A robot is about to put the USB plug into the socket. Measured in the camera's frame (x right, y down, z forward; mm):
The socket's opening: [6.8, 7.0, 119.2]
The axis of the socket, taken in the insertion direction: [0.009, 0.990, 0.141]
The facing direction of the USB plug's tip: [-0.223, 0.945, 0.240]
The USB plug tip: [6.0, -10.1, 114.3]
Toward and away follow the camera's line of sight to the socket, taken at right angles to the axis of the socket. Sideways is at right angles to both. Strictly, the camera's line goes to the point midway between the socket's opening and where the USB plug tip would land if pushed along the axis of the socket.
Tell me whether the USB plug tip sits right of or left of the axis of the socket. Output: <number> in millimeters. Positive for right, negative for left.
-0.5
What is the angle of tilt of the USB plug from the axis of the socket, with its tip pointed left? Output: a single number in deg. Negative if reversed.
+14
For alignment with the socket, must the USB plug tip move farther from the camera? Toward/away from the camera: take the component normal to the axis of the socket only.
yes
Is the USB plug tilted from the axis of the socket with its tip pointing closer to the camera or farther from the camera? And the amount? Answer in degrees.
5° farther
